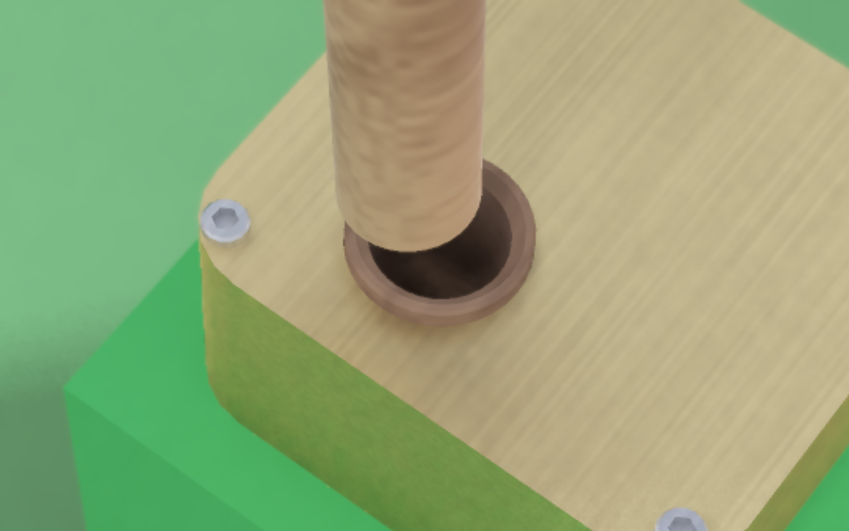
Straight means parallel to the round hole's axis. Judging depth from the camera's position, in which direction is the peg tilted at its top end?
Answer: Away from the camera's position
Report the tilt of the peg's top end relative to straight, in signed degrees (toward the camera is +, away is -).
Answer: -2°
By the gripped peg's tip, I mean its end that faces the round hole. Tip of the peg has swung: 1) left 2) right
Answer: 2
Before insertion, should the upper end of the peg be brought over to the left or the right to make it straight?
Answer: right
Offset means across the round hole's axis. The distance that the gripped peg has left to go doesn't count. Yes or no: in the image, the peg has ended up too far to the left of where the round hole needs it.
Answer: Yes
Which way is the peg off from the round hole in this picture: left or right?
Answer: left
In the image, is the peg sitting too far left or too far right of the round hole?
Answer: Left
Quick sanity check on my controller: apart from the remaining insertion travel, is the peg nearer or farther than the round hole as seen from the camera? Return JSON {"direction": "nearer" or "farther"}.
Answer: {"direction": "nearer"}
